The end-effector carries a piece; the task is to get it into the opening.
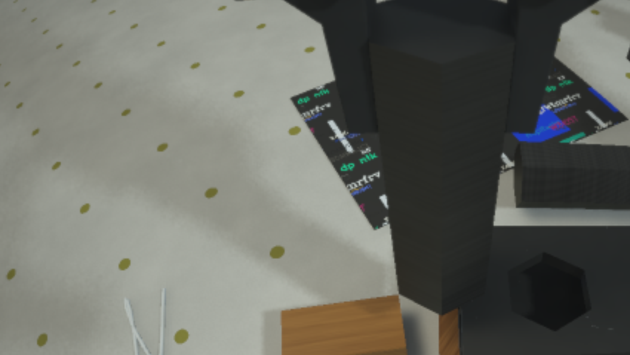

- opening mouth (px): (549, 289)
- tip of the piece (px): (441, 273)
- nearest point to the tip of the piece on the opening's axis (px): (554, 273)
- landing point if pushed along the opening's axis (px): (441, 289)
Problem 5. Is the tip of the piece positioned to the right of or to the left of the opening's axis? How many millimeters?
36.4 mm left
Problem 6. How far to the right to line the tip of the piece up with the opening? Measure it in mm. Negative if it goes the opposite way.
+36.4
